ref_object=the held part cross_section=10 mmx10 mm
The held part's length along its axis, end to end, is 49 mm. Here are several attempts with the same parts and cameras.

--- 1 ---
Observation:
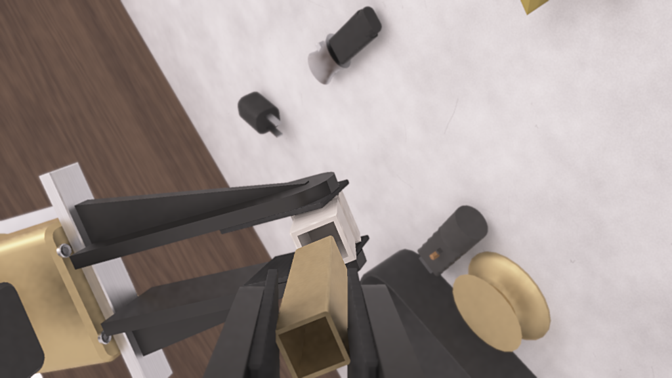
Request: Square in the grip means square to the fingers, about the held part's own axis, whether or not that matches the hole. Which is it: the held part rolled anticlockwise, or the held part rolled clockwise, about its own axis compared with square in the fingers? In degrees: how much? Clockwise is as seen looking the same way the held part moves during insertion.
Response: anticlockwise, 23 degrees
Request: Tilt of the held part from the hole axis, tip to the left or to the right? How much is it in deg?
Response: 0 degrees
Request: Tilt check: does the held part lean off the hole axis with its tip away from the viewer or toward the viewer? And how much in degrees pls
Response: 0 degrees
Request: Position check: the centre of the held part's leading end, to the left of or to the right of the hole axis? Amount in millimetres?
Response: 0.0 mm
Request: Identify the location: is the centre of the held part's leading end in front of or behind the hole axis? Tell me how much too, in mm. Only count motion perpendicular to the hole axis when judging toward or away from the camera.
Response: in front, 0.1 mm
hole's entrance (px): [322, 246]

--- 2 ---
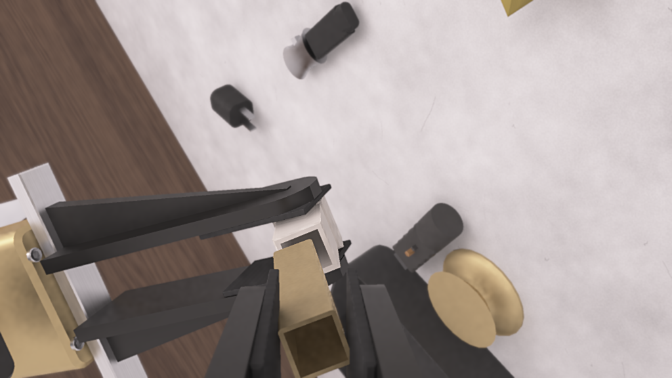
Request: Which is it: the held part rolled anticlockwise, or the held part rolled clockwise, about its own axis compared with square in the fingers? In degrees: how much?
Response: anticlockwise, 19 degrees
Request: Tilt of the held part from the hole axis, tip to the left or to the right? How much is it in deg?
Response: left, 4 degrees
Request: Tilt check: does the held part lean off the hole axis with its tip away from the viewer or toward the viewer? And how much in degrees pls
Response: away, 2 degrees
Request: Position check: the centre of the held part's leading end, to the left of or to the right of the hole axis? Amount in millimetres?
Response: left, 1.8 mm
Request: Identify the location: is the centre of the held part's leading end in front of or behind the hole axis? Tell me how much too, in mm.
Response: in front, 0.7 mm
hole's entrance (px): [306, 254]

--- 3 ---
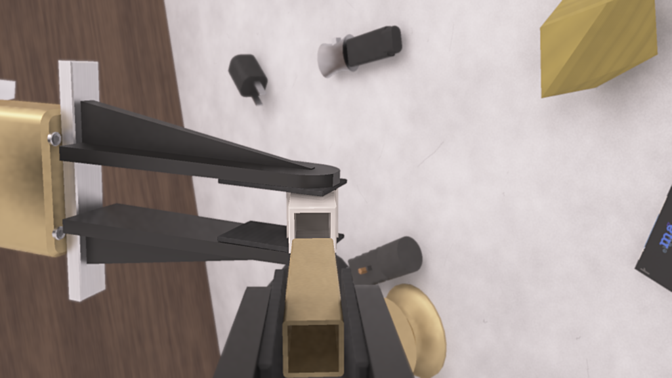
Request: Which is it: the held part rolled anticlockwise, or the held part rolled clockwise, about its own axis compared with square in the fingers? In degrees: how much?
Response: 0 degrees
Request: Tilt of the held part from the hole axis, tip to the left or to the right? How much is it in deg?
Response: 0 degrees
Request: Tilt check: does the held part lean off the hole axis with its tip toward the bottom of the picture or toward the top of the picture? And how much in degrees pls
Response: 0 degrees
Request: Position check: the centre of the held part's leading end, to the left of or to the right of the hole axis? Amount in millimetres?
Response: 0.0 mm
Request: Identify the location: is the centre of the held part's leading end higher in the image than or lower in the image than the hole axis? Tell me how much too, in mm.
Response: 0.0 mm
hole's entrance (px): [312, 230]

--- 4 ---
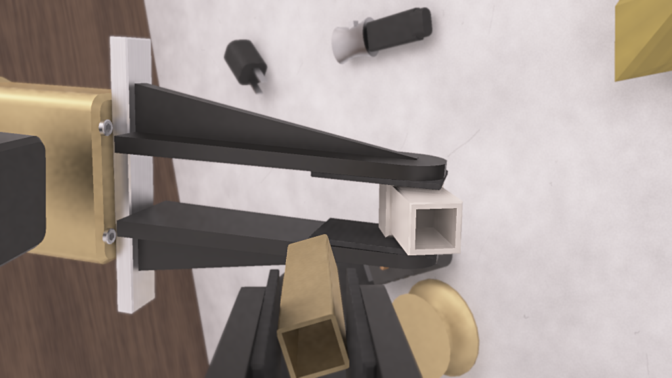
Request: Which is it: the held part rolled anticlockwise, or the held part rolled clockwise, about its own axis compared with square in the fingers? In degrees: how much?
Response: anticlockwise, 16 degrees
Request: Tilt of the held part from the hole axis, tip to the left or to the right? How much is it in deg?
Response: right, 4 degrees
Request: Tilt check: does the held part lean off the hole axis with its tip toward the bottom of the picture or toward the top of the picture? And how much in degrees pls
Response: down, 1 degree
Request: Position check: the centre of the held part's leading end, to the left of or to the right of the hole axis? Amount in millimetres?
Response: left, 31.2 mm
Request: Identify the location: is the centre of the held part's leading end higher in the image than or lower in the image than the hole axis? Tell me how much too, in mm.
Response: lower, 5.8 mm
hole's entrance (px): [435, 228]

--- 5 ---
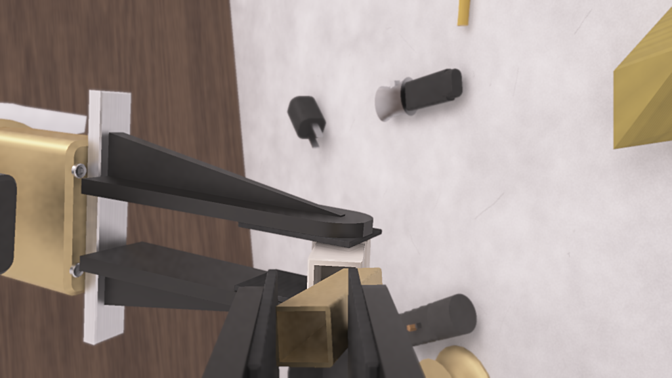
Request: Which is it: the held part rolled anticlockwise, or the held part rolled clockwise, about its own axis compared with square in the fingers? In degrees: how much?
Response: anticlockwise, 3 degrees
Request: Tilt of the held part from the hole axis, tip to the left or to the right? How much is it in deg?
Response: right, 11 degrees
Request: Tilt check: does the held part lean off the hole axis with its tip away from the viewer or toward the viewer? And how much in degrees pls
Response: away, 4 degrees
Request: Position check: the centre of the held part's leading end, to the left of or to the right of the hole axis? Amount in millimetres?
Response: right, 7.0 mm
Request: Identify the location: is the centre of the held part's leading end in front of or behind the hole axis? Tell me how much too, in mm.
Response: in front, 2.1 mm
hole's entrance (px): [334, 286]
